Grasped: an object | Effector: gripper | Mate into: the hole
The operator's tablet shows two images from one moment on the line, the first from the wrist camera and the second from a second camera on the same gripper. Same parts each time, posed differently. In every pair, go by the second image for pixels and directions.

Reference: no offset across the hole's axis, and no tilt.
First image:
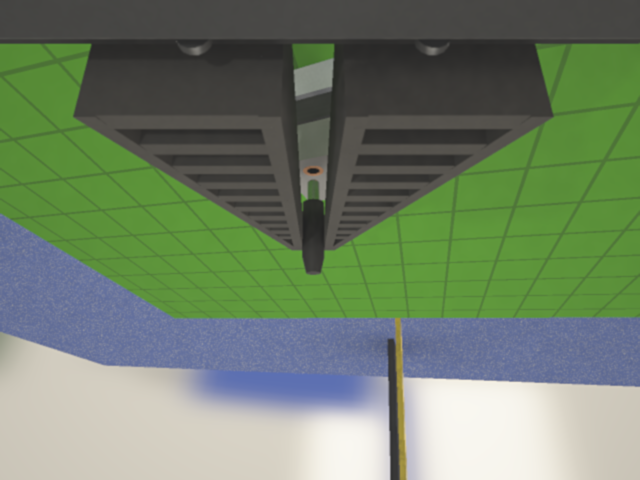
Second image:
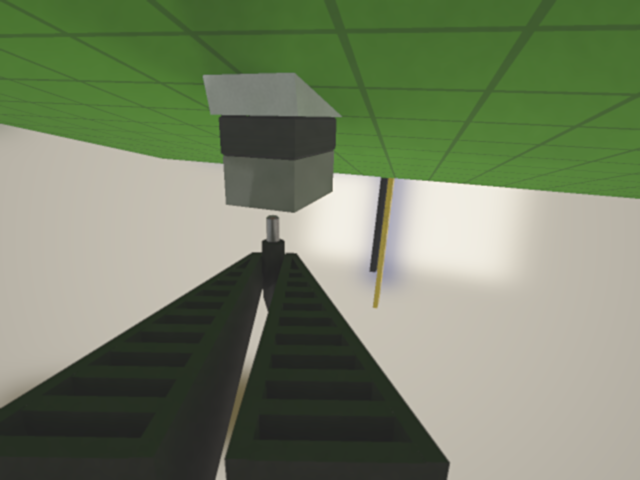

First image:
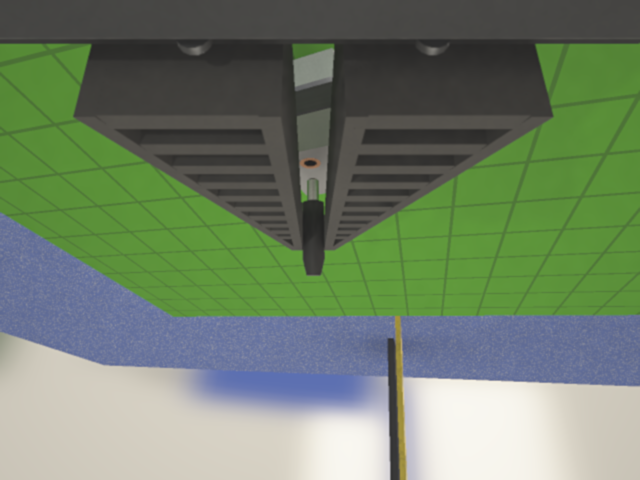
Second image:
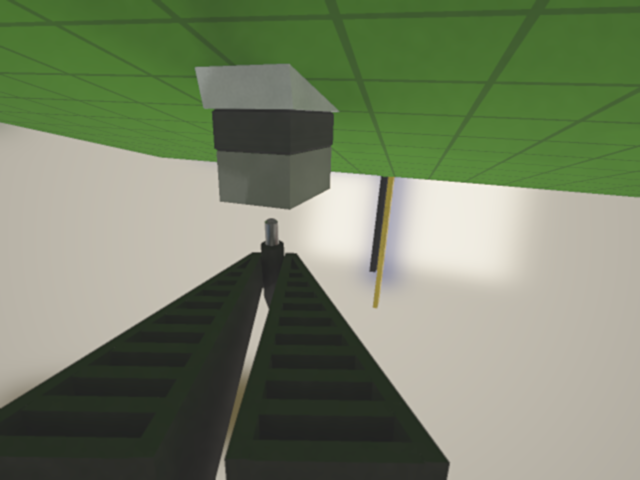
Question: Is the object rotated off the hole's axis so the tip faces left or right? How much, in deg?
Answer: Left, 2°
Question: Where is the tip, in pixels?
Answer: (271, 219)
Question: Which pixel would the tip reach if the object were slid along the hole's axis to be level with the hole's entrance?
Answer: (270, 199)
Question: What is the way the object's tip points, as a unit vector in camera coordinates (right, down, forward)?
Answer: [0.01, -0.90, -0.44]

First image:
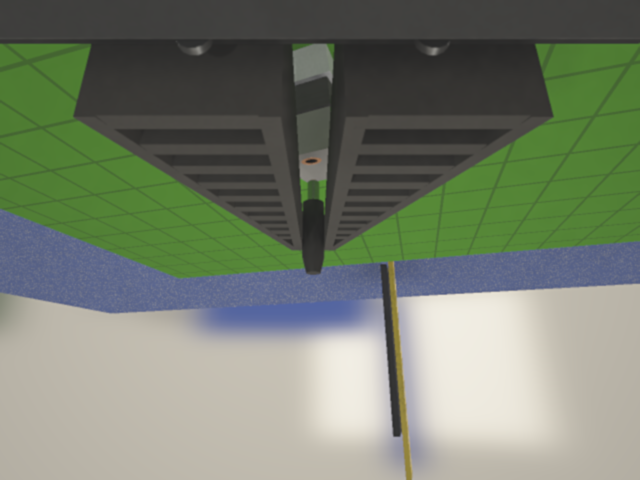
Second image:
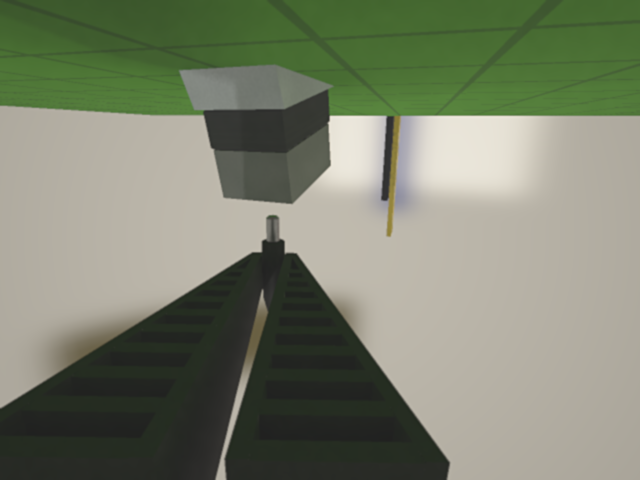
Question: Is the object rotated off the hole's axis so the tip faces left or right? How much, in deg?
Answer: Right, 7°
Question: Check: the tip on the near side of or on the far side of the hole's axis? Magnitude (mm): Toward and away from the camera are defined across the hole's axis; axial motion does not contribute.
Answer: Near side, 2.0 mm
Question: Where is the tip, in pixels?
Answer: (272, 215)
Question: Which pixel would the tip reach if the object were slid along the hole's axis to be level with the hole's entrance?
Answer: (269, 192)
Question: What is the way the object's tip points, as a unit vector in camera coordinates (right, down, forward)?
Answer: [0.02, -0.95, -0.31]

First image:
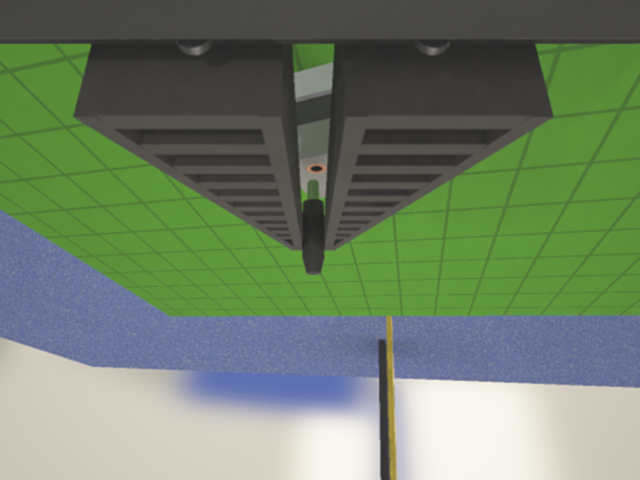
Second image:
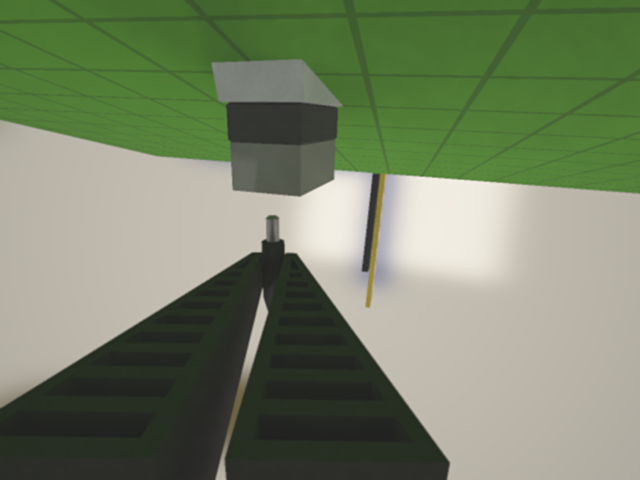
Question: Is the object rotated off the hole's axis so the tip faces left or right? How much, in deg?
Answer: 0°
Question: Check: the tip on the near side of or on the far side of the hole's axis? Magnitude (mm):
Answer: Near side, 5.8 mm
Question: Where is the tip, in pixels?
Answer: (272, 215)
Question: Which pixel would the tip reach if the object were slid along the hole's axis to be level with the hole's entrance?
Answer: (271, 191)
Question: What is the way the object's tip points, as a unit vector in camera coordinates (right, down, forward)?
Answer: [0.01, -0.95, -0.31]

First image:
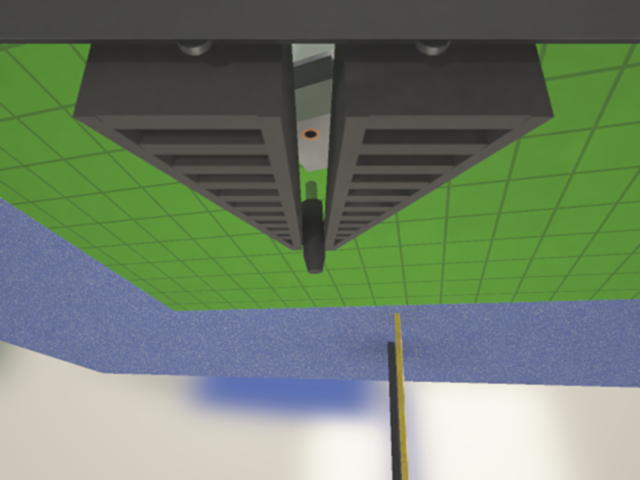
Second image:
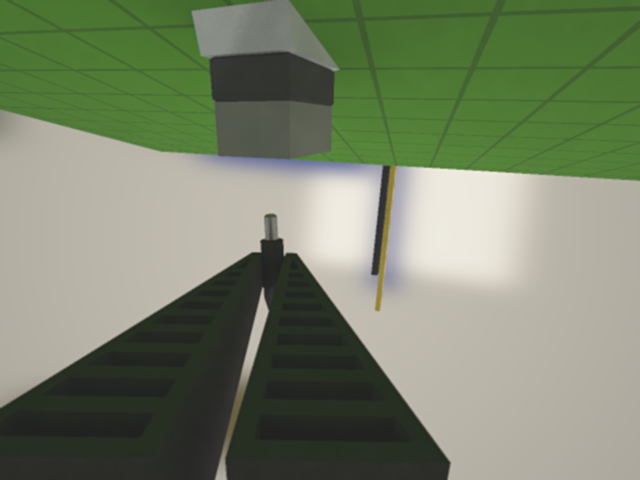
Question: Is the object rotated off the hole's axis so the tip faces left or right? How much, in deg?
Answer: Left, 2°
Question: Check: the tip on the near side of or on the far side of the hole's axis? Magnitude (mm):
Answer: Far side, 3.6 mm
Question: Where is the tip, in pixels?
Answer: (270, 214)
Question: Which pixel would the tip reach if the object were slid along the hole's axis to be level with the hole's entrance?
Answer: (268, 154)
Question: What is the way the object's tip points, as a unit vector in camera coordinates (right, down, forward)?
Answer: [-0.03, -0.97, -0.25]
